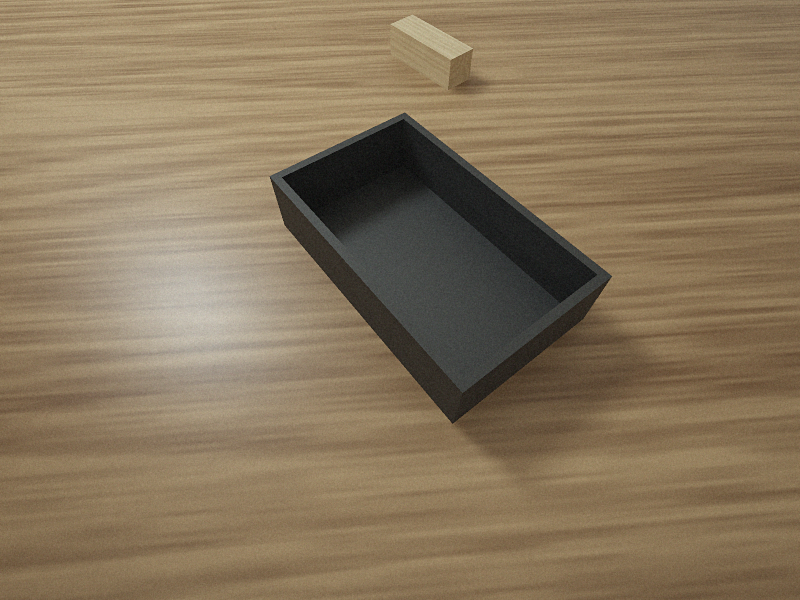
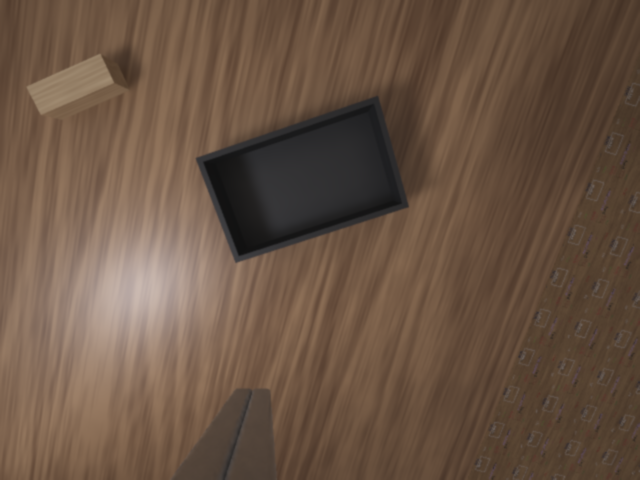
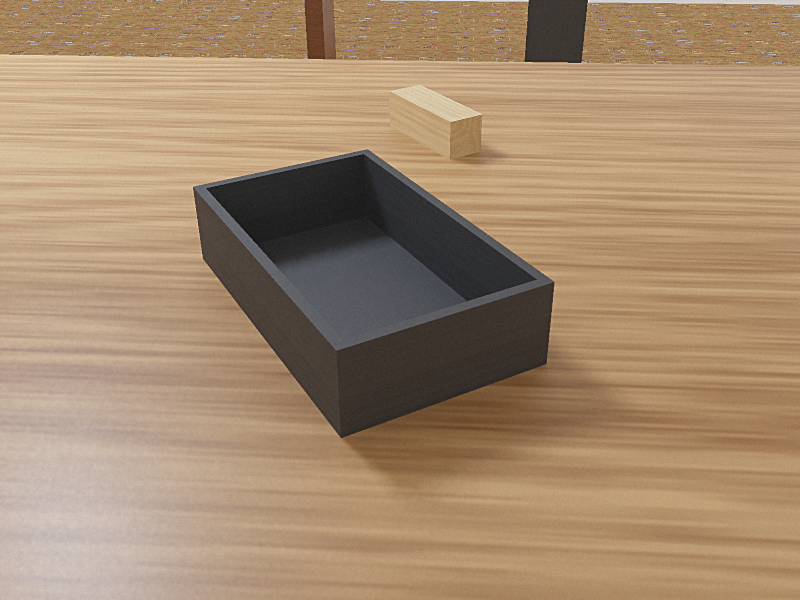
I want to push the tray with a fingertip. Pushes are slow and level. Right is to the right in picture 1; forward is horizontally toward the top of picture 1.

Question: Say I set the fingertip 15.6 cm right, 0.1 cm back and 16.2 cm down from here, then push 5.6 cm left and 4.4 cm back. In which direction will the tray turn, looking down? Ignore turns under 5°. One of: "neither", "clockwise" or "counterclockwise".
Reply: clockwise
